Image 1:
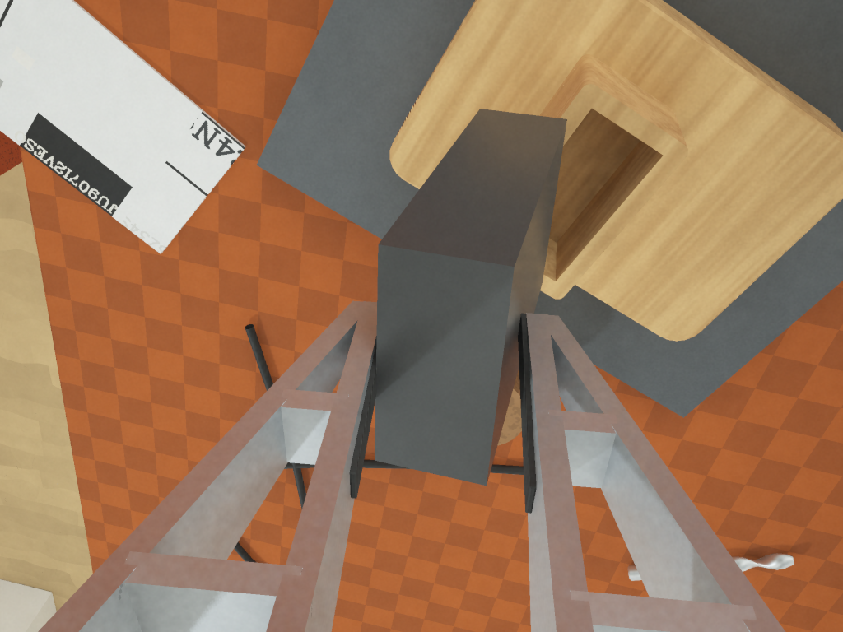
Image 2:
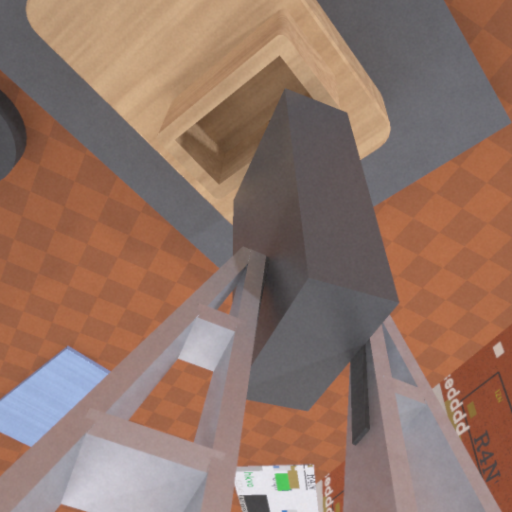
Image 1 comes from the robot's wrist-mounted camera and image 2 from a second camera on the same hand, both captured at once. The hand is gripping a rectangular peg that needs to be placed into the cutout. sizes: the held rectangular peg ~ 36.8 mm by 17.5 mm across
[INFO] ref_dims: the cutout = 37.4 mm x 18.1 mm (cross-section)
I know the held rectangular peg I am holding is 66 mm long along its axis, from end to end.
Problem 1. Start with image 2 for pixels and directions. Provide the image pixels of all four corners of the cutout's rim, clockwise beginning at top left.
(174, 139), (279, 55), (322, 110), (218, 184)

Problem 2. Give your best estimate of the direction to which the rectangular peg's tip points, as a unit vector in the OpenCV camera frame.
[-0.06, -0.71, 0.70]

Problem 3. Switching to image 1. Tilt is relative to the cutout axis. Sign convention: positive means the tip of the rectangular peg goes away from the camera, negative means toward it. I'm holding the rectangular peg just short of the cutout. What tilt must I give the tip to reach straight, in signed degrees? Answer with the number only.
-3

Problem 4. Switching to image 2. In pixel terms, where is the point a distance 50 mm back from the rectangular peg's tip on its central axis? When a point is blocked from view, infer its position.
(301, 292)

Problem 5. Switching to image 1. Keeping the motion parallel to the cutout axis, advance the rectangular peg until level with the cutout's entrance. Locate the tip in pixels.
(514, 188)

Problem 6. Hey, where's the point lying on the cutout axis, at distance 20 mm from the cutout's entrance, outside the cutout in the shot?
(572, 244)

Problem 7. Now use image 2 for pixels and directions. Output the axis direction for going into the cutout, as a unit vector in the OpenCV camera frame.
[0.02, -0.65, 0.76]

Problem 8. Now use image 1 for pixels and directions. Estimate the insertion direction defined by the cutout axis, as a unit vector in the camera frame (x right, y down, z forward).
[0.16, -0.55, 0.82]

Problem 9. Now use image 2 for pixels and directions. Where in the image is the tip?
(286, 159)

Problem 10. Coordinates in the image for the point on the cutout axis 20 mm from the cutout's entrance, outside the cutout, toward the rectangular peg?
(241, 160)

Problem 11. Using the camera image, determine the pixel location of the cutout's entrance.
(246, 125)

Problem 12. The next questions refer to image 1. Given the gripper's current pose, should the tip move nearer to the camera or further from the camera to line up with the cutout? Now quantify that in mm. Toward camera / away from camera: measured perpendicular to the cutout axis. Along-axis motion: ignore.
further, 2.6 mm

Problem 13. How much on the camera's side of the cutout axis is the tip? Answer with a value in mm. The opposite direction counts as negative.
2.6

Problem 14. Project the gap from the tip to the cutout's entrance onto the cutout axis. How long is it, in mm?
6.3 mm

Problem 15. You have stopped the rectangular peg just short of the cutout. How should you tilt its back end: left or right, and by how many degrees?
Right, 6°

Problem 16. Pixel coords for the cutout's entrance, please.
(572, 201)

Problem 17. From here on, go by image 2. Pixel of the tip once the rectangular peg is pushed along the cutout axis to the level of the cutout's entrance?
(287, 148)

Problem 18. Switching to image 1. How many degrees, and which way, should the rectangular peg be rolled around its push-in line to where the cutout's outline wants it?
28° clockwise.

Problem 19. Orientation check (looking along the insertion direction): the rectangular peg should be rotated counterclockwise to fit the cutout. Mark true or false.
False

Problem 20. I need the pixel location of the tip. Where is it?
(512, 200)

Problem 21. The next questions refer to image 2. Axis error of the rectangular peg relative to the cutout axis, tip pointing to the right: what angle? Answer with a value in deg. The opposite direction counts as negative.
-5

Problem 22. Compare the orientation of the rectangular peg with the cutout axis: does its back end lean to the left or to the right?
right

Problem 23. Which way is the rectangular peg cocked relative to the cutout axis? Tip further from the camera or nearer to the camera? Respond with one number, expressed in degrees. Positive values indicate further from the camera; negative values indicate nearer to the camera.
-4

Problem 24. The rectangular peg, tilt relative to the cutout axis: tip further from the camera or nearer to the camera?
nearer
